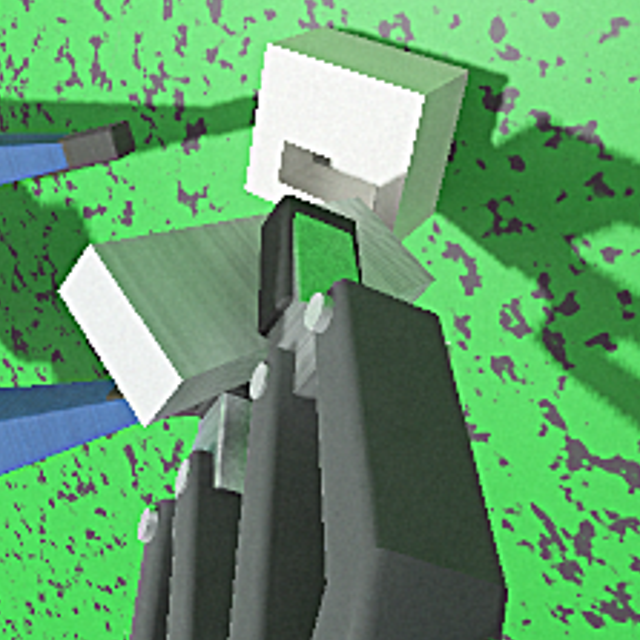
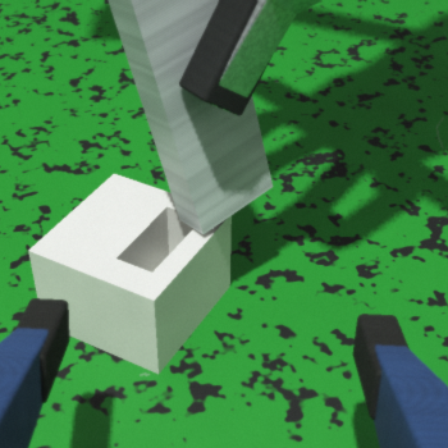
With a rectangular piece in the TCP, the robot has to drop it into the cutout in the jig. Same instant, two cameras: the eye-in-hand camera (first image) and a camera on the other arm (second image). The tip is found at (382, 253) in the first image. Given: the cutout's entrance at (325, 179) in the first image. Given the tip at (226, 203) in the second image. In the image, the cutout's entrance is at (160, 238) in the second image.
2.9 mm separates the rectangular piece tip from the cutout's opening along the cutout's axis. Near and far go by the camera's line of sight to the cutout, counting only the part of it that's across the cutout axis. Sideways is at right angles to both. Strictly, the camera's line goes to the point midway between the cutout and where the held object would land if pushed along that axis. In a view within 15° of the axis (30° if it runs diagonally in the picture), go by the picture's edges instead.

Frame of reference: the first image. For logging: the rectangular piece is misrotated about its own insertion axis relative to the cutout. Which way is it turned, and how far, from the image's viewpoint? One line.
clockwise 22 degrees

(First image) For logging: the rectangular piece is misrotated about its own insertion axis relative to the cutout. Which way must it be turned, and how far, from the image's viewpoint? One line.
counterclockwise 22 degrees

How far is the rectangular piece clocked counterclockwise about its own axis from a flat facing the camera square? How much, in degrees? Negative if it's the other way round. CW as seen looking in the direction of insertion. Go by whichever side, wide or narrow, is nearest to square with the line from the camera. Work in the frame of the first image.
28

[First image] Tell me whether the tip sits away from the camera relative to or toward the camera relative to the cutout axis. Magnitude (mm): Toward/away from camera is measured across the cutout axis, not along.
toward, 2.6 mm
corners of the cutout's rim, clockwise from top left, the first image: (283, 139), (378, 177), (369, 221), (276, 181)
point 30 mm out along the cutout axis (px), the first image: (248, 226)
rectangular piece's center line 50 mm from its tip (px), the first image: (235, 297)
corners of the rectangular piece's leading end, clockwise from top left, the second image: (180, 220), (248, 174), (273, 186), (203, 234)
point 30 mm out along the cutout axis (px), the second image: (154, 134)
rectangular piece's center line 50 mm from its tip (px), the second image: (176, 21)
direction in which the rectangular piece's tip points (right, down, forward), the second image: [0.24, 0.71, 0.66]
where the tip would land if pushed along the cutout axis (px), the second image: (226, 212)
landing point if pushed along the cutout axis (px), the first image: (388, 247)
